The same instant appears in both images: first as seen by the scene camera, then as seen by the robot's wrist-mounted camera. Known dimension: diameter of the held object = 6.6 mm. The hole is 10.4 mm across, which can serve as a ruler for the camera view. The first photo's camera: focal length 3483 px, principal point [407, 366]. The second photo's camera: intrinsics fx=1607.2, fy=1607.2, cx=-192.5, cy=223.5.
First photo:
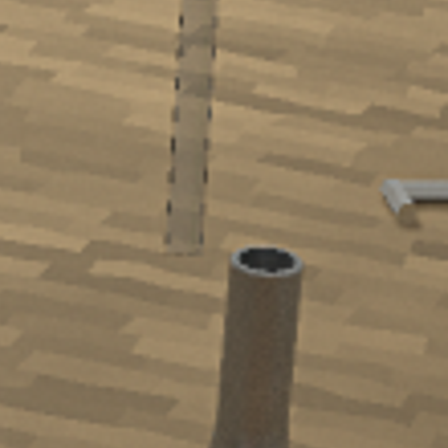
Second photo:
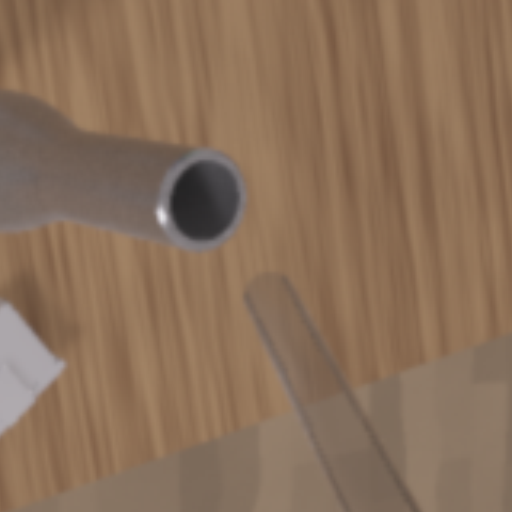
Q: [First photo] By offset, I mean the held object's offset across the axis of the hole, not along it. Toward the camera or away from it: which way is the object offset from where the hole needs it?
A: Toward

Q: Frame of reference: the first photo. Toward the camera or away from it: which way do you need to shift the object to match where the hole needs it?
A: Away

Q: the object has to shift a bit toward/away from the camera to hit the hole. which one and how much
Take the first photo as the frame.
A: away, 5 mm

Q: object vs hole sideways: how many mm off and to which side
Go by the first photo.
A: 15 mm, left

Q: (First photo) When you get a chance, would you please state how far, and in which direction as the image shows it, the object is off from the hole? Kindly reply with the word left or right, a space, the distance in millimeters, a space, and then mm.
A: left 15 mm

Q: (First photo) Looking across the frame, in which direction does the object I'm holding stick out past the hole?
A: To the left.

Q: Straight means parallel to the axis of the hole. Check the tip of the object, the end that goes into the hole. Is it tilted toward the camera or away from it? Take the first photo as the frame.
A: Toward the camera

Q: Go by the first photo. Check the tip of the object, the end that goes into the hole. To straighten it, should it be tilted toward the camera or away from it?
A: Away from it
